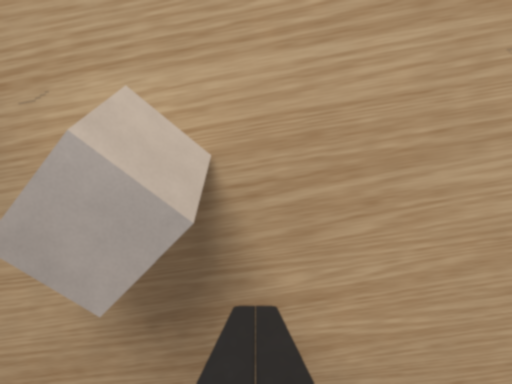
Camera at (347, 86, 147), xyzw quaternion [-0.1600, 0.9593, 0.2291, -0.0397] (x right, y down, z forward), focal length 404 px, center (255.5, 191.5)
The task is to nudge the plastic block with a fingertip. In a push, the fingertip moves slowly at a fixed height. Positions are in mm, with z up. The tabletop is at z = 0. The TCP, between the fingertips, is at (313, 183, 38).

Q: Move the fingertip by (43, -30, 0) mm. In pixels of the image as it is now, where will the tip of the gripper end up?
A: (154, 206)

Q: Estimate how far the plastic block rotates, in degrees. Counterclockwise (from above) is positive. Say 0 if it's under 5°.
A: 24

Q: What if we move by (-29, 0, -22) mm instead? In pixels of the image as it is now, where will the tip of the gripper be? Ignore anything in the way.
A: (320, 289)
